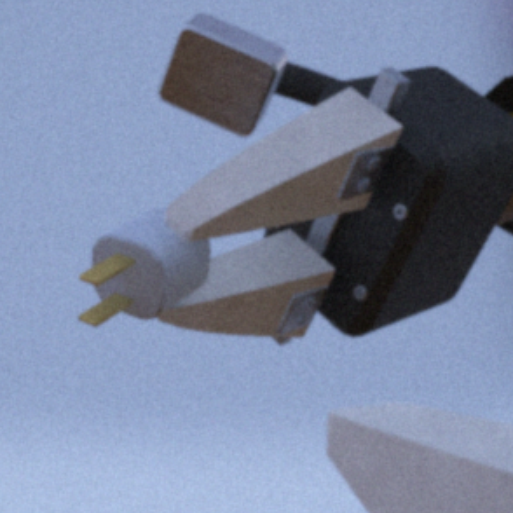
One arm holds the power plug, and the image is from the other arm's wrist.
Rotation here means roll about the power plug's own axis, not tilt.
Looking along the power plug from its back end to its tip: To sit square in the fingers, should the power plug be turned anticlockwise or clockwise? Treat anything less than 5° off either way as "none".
anticlockwise
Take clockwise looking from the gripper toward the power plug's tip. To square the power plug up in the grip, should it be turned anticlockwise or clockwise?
anticlockwise
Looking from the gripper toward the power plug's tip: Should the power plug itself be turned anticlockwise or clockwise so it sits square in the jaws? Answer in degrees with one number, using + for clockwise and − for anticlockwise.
-16
